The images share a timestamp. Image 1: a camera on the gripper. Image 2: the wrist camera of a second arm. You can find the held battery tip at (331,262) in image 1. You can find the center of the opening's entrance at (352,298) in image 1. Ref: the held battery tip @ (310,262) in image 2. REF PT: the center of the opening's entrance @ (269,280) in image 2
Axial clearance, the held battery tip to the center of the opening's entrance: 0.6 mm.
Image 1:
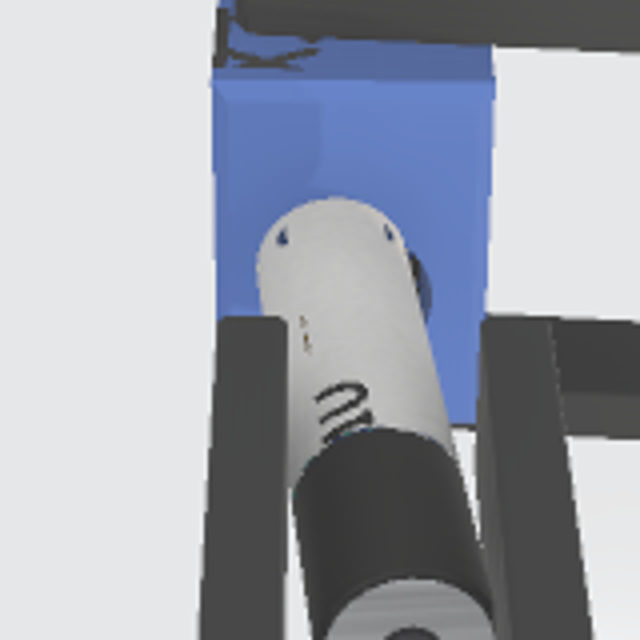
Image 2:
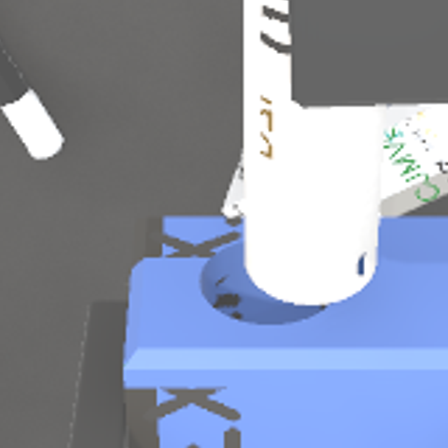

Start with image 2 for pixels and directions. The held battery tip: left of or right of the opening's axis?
right
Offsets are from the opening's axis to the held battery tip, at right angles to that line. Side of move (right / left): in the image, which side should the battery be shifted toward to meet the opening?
Left
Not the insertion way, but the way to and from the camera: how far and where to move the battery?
1.6 mm closer to the camera
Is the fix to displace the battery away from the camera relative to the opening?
No
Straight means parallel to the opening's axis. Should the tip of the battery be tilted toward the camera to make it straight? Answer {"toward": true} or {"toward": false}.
{"toward": true}
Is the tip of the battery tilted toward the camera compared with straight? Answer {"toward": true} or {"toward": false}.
{"toward": false}
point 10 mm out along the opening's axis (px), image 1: (354,373)
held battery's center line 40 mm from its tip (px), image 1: (400,606)
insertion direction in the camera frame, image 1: [-0.03, -0.53, 0.85]
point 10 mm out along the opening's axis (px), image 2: (270,176)
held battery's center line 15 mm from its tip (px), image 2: (315,112)
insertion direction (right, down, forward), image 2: [0.00, 0.75, 0.66]
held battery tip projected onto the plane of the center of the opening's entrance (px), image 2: (310,268)
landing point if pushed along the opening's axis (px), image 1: (331,258)
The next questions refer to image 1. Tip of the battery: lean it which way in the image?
Right
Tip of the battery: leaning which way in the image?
Left
